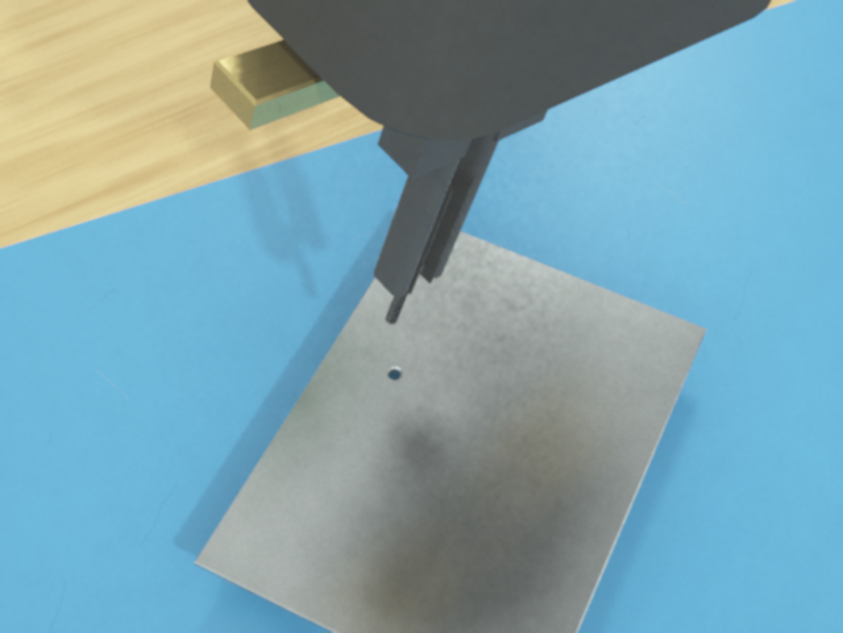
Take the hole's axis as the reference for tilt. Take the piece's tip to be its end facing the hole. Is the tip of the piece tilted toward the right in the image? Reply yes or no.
no

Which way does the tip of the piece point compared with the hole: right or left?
Left

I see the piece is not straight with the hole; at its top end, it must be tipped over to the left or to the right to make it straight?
It must be tipped to the left.

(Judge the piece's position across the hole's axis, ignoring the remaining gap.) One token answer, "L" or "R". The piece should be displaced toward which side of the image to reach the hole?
R

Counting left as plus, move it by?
-0.6 mm

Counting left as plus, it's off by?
0.6 mm

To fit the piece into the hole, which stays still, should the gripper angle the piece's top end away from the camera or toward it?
Angle the top end 5 degrees toward the camera.

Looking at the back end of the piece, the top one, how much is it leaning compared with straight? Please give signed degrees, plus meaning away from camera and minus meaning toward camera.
+5°

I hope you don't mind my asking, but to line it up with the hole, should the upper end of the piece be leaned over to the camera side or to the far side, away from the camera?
Camera side
